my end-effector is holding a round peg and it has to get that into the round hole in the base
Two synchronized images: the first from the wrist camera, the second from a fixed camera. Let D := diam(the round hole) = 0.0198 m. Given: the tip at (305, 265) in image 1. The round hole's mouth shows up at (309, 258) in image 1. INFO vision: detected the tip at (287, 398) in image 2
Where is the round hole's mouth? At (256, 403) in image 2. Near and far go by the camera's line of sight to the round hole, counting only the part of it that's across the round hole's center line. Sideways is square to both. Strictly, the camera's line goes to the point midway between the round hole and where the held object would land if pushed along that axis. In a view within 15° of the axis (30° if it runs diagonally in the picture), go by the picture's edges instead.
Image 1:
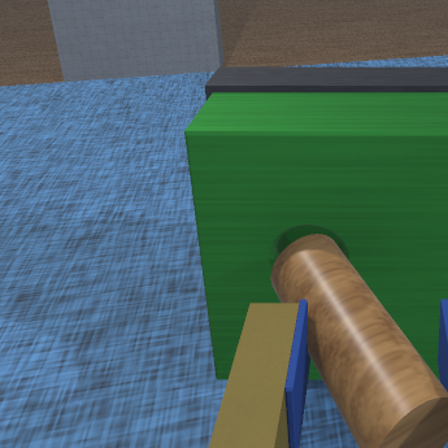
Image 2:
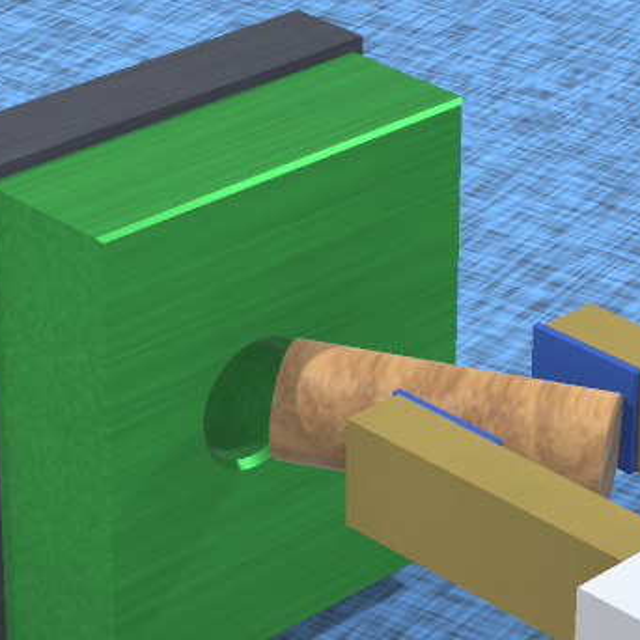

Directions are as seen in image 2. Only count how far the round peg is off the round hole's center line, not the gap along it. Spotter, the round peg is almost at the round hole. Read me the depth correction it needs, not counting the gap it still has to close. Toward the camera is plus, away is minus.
-2.3 mm

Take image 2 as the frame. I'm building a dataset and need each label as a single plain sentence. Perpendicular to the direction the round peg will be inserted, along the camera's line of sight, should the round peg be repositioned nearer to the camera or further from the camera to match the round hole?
It should be repositioned further from the camera.

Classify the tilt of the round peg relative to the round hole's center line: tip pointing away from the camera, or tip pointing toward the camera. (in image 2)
Toward

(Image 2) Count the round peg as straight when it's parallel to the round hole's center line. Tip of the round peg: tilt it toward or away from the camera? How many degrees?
Away, 26°
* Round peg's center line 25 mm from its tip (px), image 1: (350, 336)
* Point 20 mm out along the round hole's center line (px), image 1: (299, 315)
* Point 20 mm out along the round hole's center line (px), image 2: (345, 449)
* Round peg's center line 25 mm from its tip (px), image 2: (444, 426)
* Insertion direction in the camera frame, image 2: [-0.74, -0.29, 0.61]
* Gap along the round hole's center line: 7.1 mm
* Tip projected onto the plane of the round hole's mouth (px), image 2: (256, 382)
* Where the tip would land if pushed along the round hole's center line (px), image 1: (308, 247)
